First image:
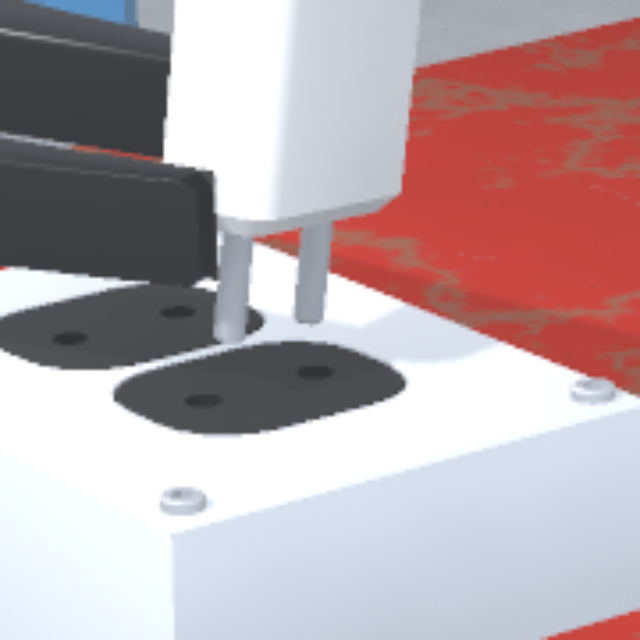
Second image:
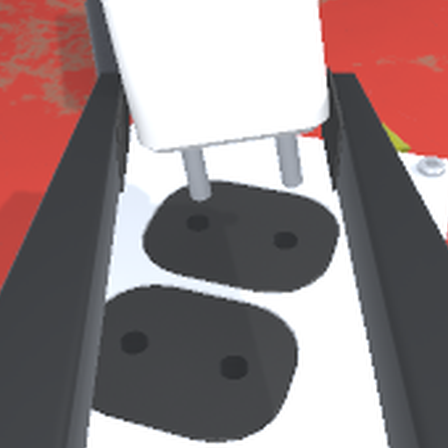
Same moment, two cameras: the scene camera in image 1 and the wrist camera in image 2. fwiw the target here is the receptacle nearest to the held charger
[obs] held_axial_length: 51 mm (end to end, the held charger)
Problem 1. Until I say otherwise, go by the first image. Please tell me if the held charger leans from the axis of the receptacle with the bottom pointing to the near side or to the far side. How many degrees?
Near side, 5.2 deg
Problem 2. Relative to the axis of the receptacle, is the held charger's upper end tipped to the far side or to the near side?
Far side
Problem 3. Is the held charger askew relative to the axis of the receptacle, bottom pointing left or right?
Left
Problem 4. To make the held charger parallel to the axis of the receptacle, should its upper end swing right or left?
Left
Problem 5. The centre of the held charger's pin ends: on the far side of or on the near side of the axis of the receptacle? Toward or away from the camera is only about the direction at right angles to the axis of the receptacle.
Near side
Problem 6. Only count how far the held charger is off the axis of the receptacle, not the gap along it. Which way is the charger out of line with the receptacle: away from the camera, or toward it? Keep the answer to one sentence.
It is out of line toward the camera.
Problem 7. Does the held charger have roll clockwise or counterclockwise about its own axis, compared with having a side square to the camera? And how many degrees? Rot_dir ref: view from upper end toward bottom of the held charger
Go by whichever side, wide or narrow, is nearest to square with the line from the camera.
Clockwise, 34.2 deg
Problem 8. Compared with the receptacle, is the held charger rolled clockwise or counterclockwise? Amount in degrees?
Counterclockwise, 19.3 deg
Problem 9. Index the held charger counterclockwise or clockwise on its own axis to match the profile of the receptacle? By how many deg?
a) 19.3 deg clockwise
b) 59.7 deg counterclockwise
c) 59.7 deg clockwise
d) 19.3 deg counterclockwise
a
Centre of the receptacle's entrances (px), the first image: (260, 386)
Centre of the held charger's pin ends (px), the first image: (268, 331)
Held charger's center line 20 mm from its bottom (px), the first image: (282, 187)
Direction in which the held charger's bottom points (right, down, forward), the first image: [-0.07, 0.92, 0.39]
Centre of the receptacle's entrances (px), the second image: (240, 231)
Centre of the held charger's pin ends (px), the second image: (246, 189)
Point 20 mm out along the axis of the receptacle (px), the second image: (239, 154)
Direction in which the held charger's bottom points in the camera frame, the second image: [0.17, 0.83, 0.52]
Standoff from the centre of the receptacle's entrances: 8.9 mm
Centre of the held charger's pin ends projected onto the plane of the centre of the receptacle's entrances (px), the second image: (247, 222)
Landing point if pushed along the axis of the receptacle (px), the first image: (269, 392)
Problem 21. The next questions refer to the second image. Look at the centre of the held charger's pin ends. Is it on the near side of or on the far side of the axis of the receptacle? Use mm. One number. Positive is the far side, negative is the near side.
2.7
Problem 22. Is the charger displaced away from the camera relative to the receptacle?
Yes
